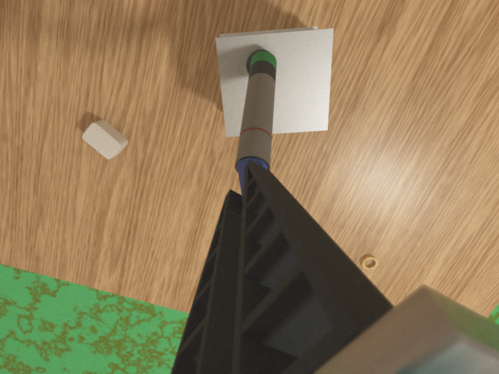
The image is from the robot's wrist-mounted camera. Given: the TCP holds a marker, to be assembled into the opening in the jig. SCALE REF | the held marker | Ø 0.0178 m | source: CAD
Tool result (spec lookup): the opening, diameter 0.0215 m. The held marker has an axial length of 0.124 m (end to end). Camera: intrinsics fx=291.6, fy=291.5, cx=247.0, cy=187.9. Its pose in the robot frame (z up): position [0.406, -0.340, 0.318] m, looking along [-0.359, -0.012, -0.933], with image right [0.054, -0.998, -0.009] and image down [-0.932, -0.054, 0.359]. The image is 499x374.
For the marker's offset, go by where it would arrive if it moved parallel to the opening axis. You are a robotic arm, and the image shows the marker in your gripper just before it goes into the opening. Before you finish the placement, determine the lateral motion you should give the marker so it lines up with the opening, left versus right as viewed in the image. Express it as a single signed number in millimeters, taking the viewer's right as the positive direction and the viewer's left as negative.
-1.7 mm
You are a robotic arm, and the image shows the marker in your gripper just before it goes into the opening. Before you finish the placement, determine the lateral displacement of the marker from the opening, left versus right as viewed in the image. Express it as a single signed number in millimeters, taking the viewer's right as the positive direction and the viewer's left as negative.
+1.7 mm
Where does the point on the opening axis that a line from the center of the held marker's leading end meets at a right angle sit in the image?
(261, 66)
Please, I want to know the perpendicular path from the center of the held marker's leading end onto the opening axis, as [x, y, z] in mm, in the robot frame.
[-2.7, 1.6, -0.3]
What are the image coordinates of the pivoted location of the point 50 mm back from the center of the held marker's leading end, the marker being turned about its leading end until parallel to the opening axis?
(268, 70)
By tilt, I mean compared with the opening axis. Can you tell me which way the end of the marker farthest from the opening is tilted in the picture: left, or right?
Left
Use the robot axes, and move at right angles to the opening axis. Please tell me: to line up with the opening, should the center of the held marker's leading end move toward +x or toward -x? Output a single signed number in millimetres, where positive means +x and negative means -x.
-2.7
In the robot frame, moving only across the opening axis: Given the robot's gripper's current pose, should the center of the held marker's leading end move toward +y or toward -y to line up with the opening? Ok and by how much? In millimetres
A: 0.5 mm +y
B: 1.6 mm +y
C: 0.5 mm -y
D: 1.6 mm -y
B
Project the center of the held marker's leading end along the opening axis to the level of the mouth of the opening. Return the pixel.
(263, 61)
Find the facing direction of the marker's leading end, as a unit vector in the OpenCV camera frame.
[0.09, -0.81, 0.58]
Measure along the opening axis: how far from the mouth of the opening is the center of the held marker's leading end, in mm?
Unclear when looking along the axis: roughly 0 to 12 mm. A look from the side would help.
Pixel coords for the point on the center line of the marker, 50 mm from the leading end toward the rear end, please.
(258, 109)
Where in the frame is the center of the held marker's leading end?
(263, 62)
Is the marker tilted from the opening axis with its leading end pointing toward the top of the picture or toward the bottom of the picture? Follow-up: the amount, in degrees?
up, 26.1 degrees
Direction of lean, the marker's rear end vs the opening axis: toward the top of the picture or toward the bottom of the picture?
down
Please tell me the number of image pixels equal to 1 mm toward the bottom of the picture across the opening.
1.5
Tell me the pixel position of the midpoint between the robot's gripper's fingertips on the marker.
(247, 184)
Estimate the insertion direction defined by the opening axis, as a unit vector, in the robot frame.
[0.12, 0.02, -0.99]
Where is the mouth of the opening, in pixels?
(261, 65)
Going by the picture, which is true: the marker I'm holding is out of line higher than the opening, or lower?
higher
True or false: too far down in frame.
False
